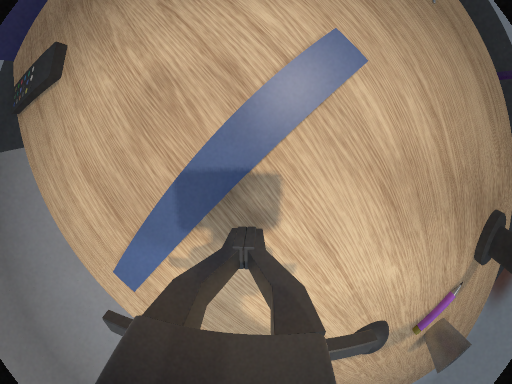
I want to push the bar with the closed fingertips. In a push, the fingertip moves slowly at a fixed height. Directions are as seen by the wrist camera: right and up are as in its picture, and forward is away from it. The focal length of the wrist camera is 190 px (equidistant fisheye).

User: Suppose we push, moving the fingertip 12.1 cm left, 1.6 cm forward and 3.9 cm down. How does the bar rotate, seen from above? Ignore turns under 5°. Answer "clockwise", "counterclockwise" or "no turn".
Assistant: clockwise

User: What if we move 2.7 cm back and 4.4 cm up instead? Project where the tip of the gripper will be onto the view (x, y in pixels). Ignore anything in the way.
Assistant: (244, 167)

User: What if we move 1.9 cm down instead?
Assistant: (246, 261)

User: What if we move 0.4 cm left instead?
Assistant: (241, 236)

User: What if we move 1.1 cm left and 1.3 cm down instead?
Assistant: (231, 253)
